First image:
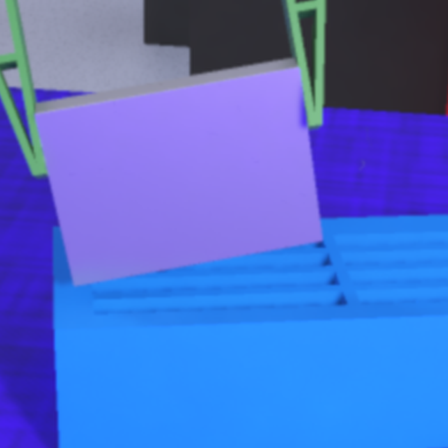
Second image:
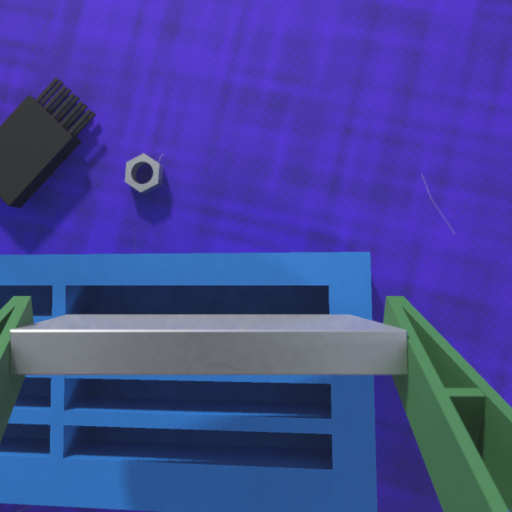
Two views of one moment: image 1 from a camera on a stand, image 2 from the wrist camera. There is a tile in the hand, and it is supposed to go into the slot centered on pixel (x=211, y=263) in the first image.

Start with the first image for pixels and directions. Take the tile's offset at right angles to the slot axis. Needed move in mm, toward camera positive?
-16.2 mm

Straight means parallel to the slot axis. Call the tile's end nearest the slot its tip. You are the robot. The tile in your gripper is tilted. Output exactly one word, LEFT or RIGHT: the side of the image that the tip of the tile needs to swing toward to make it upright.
LEFT

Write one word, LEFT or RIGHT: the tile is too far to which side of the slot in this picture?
LEFT

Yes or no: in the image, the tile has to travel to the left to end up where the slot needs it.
No

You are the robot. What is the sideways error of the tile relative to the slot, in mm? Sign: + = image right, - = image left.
-3.4 mm

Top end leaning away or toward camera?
toward

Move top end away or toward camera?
away
